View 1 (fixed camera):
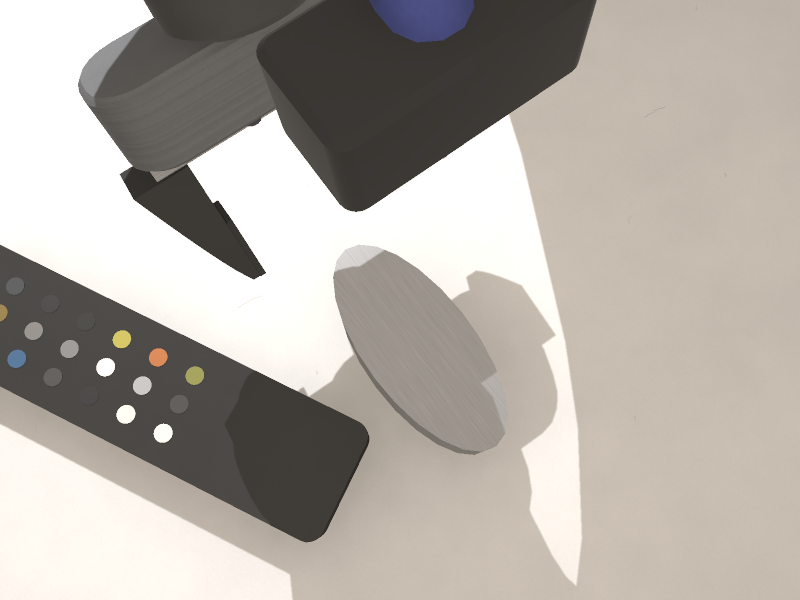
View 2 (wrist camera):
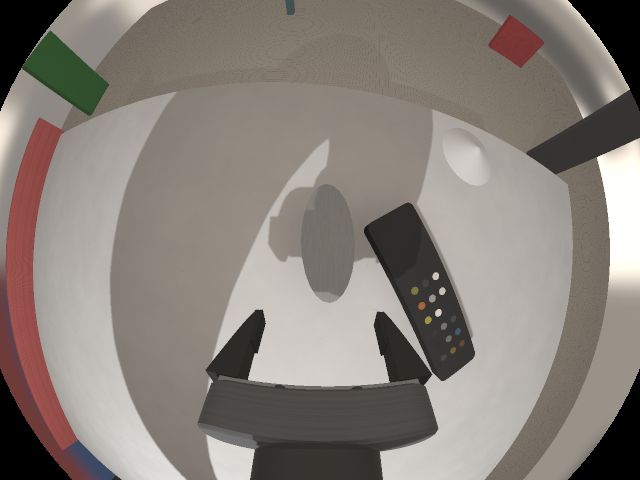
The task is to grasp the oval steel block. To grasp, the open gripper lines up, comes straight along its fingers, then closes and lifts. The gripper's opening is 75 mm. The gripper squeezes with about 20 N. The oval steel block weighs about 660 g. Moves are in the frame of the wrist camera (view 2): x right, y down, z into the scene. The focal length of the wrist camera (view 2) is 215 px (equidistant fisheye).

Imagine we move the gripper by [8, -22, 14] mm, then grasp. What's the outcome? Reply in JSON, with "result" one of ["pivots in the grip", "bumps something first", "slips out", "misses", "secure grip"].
{"result": "misses"}
